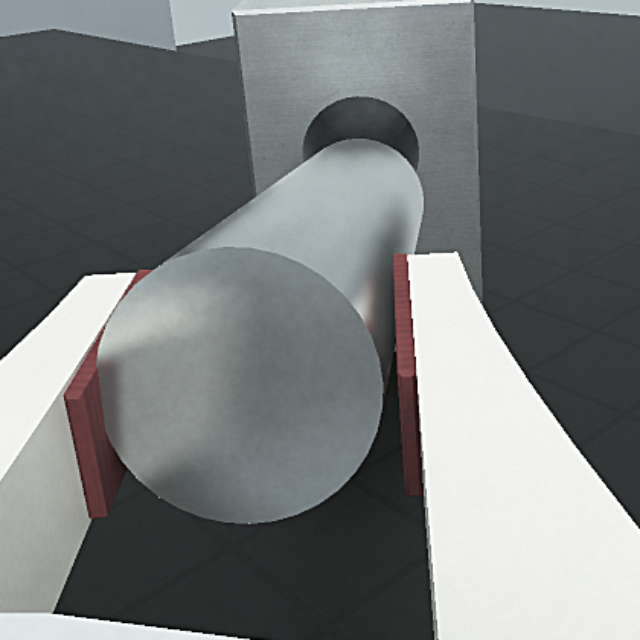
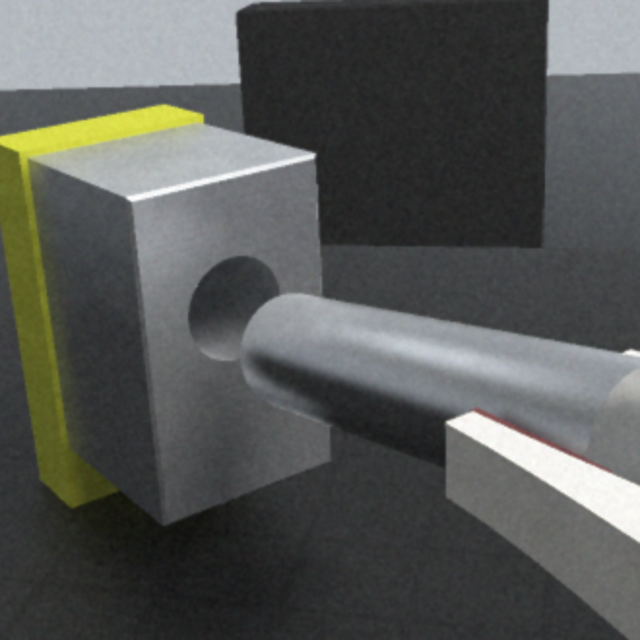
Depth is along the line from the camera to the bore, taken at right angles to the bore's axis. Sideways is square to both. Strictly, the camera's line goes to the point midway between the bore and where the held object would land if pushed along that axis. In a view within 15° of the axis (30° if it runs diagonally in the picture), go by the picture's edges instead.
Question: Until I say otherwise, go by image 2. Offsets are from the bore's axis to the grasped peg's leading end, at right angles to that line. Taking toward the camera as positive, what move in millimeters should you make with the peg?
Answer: 2.3 mm
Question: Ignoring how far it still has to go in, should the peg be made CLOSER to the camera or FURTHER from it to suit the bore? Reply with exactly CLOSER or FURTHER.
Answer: CLOSER
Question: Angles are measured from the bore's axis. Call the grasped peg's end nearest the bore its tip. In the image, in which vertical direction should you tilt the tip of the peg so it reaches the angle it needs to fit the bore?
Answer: Up
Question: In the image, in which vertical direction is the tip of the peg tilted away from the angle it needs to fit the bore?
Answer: Down
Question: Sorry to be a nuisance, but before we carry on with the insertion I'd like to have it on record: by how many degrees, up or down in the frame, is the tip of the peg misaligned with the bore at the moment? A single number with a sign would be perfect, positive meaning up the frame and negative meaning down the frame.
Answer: -6°
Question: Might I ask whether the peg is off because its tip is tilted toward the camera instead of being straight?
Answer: No
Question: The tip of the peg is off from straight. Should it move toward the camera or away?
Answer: toward
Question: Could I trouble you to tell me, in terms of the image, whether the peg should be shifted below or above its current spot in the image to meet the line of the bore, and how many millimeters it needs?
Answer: Above, 3.5 mm
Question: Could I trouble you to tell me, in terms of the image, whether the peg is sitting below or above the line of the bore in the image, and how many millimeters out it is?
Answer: Below, 3.5 mm
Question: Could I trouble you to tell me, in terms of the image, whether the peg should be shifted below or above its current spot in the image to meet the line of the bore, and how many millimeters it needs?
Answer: Above, 3.5 mm
